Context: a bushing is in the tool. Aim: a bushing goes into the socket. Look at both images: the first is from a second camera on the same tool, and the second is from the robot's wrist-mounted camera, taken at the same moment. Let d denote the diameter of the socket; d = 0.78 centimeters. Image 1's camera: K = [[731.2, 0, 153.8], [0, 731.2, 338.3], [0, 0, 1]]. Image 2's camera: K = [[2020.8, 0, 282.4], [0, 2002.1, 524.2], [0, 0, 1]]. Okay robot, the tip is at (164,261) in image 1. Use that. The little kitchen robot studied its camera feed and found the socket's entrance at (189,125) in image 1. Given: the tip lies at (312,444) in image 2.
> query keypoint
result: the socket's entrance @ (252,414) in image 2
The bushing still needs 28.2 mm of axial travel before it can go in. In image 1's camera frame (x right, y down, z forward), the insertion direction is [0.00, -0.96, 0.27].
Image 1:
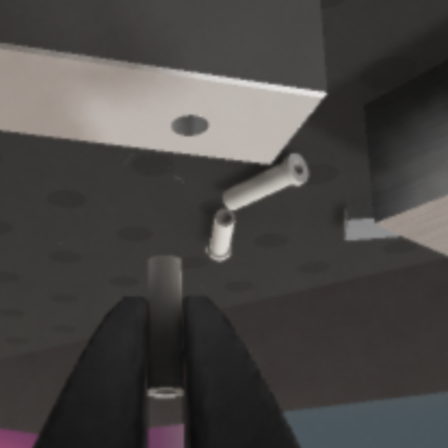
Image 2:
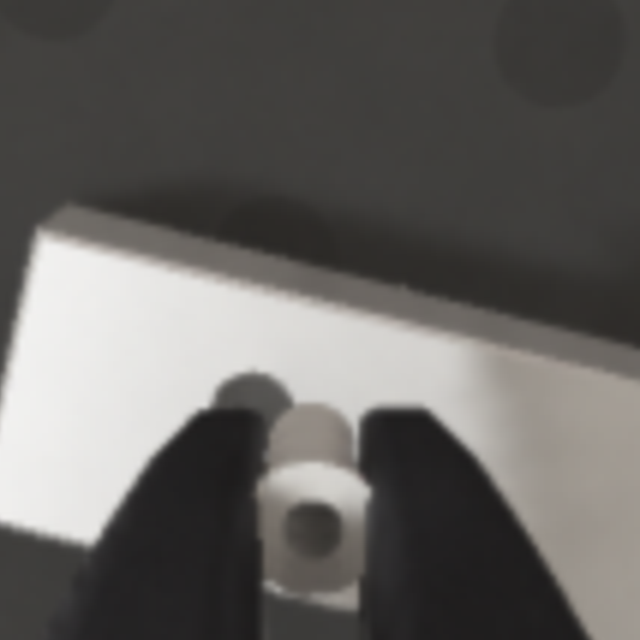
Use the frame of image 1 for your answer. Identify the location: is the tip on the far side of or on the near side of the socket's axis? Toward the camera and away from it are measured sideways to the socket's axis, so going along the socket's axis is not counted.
Far side

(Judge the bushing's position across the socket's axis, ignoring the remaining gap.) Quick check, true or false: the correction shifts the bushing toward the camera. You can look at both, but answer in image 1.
True

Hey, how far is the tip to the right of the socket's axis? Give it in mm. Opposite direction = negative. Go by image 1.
-5

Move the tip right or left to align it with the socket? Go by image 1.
Right

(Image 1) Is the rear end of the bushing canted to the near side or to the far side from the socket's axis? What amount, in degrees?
0°
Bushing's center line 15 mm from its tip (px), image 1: (165,334)
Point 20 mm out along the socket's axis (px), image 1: (191,216)
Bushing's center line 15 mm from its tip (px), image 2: (312,489)
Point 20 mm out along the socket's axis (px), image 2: (245,461)
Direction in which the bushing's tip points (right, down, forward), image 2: [0.01, -0.25, 0.97]
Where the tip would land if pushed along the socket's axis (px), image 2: (311,379)
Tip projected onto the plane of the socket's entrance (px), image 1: (163,134)

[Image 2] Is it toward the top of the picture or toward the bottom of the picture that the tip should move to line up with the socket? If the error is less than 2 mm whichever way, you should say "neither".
Down

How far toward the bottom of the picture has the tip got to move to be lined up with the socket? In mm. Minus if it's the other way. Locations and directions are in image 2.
3

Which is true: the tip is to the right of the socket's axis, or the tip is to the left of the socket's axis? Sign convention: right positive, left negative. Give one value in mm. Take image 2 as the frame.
5

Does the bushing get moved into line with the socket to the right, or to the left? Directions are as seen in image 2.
left
